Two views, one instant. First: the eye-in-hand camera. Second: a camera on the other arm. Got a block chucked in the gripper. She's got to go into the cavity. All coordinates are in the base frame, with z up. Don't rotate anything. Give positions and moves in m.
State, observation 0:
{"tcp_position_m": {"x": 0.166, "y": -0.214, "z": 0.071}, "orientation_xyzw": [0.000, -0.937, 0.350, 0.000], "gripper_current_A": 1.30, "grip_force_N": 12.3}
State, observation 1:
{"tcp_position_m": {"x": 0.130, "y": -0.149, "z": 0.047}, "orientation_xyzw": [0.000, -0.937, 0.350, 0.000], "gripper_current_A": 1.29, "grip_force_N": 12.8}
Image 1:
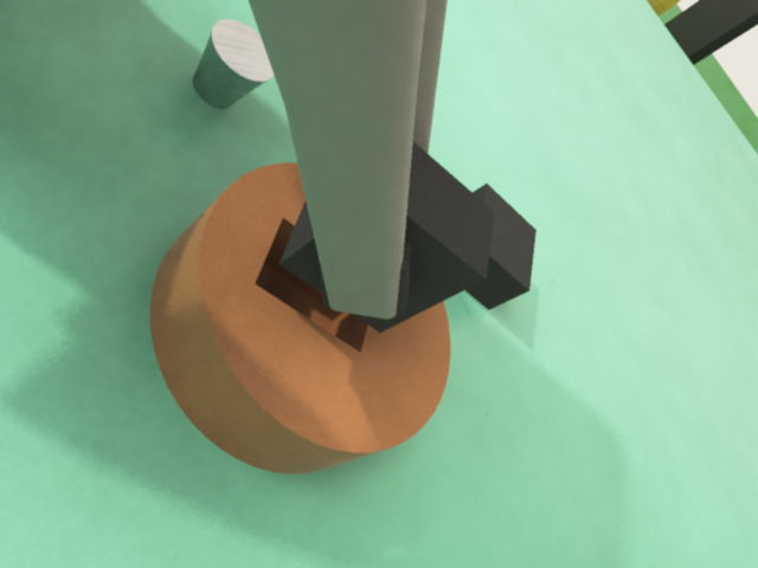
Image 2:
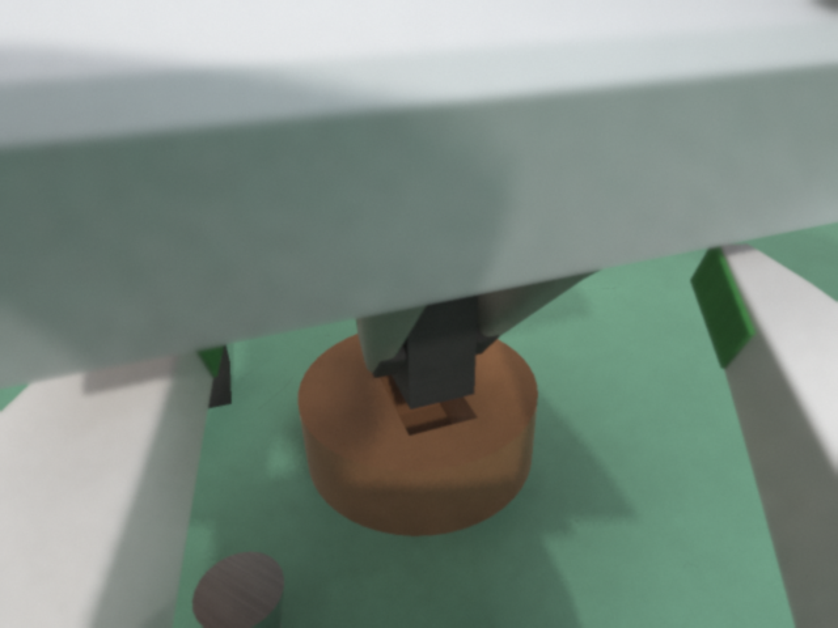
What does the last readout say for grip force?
12.8 N
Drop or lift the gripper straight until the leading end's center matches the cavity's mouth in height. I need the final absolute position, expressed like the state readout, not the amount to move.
{"x": 0.130, "y": -0.149, "z": 0.038}
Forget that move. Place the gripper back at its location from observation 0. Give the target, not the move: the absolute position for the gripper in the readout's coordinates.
{"x": 0.166, "y": -0.214, "z": 0.071}
